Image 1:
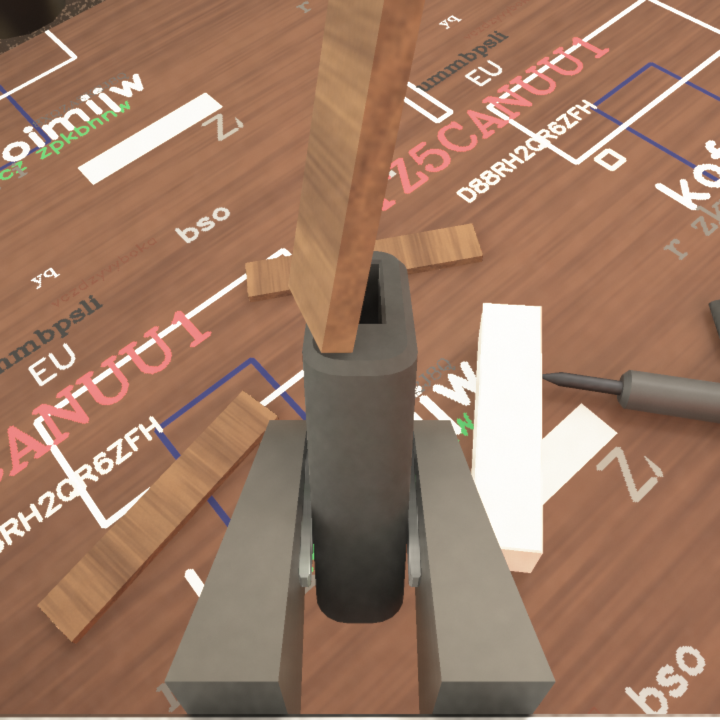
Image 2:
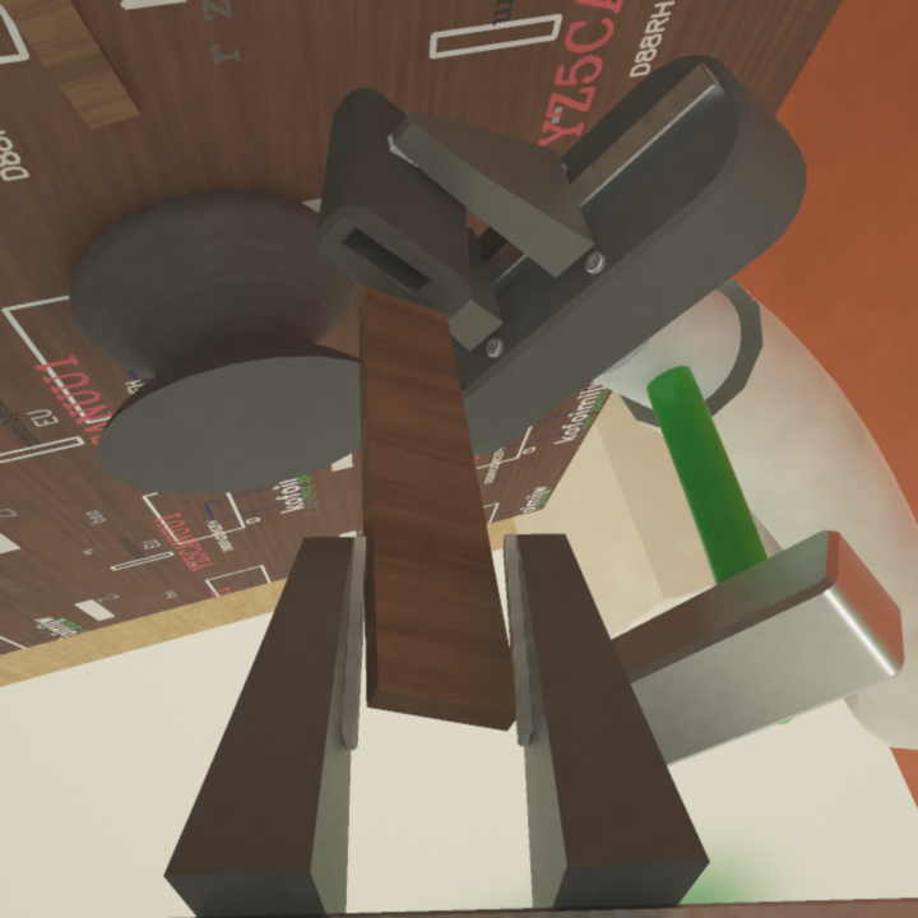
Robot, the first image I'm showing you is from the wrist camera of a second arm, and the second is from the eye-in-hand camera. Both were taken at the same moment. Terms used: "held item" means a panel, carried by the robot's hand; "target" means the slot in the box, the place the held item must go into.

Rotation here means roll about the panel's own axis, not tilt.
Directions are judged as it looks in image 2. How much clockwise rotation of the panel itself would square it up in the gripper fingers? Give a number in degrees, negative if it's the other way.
-23

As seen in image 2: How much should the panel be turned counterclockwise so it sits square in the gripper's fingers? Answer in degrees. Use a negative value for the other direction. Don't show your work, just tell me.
23

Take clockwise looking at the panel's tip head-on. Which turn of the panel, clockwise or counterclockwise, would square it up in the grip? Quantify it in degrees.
Clockwise, 23°
